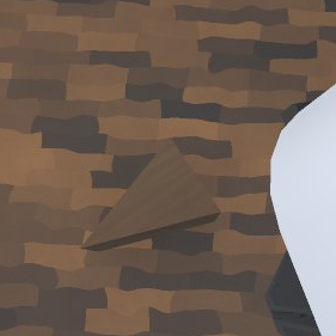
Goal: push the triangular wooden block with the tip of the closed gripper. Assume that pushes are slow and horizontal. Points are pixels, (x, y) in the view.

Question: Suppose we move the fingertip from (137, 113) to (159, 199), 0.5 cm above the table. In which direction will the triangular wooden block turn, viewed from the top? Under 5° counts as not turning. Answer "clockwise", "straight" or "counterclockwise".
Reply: clockwise
